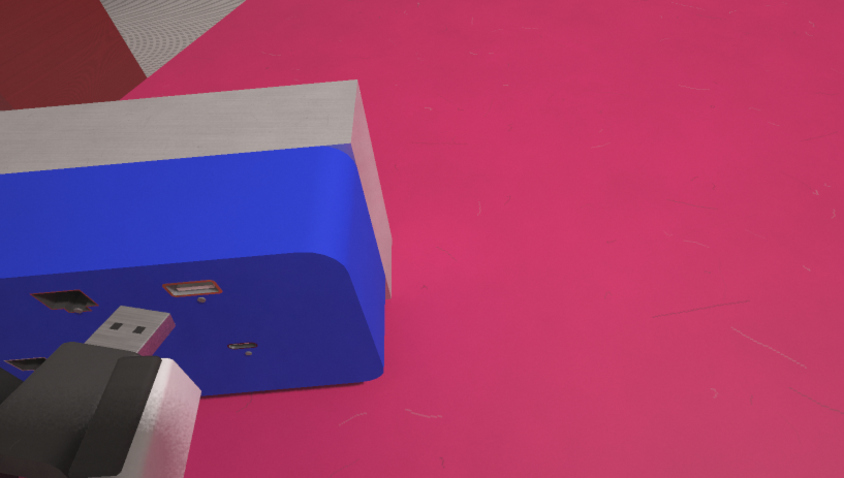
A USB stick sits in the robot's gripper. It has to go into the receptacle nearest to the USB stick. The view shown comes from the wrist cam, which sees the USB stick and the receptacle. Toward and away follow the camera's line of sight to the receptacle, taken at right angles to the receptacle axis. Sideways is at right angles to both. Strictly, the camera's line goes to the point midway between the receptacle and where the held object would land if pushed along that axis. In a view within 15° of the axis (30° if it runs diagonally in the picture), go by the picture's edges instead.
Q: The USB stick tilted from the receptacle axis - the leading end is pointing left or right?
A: Right
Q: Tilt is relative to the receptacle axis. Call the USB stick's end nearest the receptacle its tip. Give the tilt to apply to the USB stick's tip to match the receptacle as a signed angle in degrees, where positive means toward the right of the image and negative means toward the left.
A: -16°
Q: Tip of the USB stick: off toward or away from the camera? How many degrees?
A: Away, 3°
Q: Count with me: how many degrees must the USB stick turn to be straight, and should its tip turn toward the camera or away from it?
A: 3 degrees, toward the camera.
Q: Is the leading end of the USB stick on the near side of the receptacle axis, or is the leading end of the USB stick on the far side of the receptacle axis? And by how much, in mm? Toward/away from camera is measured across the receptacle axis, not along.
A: Near side, 7.1 mm
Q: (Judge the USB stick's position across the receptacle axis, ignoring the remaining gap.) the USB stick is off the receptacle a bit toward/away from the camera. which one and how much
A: toward, 7.1 mm
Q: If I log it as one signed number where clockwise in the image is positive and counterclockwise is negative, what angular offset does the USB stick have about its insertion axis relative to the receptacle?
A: 7°
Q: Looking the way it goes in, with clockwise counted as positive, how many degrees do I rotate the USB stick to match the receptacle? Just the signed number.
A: -7
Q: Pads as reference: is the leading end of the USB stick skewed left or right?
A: Right
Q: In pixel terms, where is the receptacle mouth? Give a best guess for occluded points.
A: [192, 288]
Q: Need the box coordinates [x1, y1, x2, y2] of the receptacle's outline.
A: [164, 281, 219, 295]
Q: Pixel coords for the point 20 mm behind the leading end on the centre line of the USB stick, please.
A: [79, 393]
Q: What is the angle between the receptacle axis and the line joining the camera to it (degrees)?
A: 59°
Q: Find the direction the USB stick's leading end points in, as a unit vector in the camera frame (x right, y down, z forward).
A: [0.14, -0.60, 0.79]
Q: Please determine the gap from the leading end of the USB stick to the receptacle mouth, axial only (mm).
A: 13.6 mm
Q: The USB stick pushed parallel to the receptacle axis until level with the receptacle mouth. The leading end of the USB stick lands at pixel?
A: [168, 267]
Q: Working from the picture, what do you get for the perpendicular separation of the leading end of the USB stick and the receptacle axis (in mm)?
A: 9.9 mm
